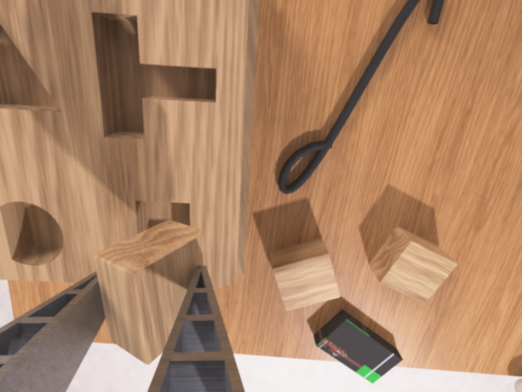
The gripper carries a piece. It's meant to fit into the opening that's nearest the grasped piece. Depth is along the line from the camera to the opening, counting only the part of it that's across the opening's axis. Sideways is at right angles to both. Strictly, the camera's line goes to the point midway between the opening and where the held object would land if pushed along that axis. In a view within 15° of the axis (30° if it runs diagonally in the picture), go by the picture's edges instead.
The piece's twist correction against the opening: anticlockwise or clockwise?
The twist correction is clockwise.

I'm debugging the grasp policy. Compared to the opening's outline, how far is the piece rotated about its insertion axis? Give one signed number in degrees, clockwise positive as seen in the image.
-3°

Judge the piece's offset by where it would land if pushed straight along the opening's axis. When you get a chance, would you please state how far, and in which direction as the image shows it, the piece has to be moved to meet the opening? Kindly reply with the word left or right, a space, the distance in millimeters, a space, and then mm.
left 18.7 mm

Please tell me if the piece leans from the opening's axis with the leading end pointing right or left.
Right

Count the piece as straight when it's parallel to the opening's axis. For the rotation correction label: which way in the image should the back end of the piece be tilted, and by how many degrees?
Right, 30°
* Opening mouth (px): [164, 240]
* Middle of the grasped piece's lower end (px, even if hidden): [191, 263]
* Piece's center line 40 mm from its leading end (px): [125, 307]
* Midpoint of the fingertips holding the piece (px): [156, 280]
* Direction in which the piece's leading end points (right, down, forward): [0.53, -0.28, 0.80]
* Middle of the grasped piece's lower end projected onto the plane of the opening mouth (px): [198, 240]
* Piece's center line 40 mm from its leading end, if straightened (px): [174, 317]
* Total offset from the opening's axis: 0.0205 m
